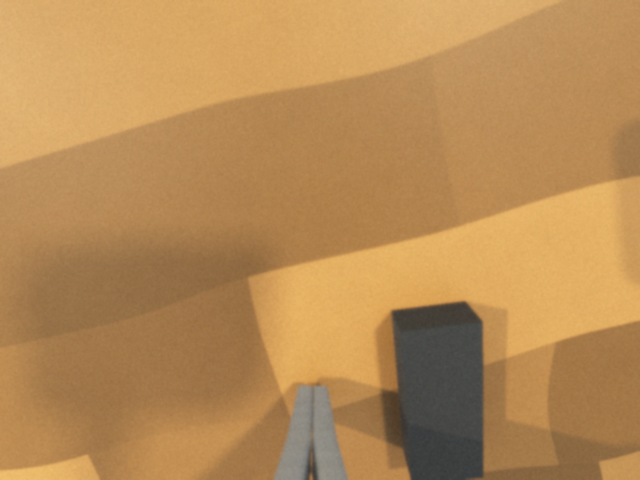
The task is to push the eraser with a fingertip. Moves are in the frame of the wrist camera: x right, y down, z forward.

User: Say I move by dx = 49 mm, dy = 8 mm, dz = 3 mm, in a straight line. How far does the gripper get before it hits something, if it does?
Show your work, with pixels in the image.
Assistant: Path of the gripper's tip: (312, 404) to (477, 428)
Height above the table: 4 mm to 4 mm
After 21 mm, a finger hits the eraser at (407, 417).
Answer: About 21 mm
